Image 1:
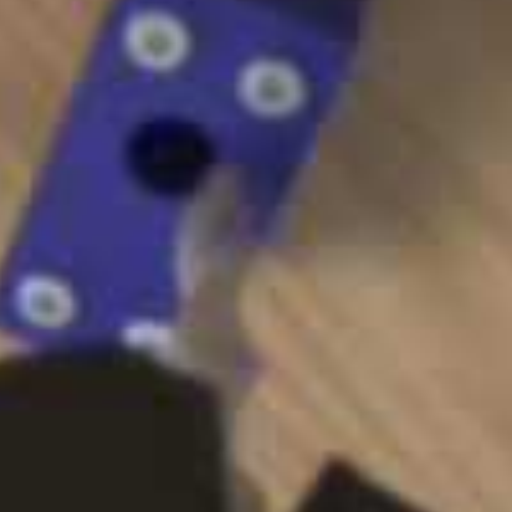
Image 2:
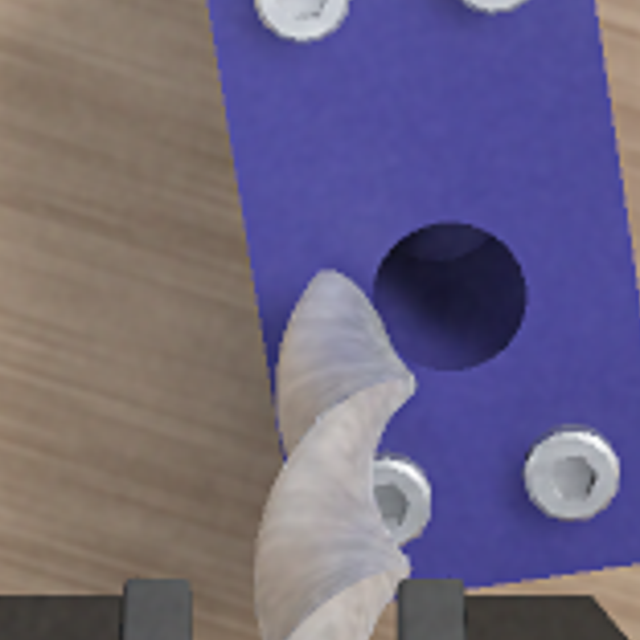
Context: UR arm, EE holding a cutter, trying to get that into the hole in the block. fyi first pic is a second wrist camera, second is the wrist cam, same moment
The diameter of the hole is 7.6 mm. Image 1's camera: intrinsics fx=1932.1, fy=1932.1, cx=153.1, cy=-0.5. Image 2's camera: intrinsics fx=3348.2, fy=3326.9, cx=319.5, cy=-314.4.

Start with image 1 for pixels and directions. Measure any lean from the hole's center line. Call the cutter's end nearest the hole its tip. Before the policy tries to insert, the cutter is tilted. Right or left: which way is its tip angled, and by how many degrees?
Left, 5 degrees

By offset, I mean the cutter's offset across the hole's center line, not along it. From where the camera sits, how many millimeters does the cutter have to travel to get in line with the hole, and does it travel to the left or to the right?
5 mm, to the left

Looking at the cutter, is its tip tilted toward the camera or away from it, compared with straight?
away

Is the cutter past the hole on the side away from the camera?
Yes

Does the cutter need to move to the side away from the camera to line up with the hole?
No

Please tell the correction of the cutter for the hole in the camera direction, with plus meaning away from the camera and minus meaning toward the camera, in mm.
-1 mm
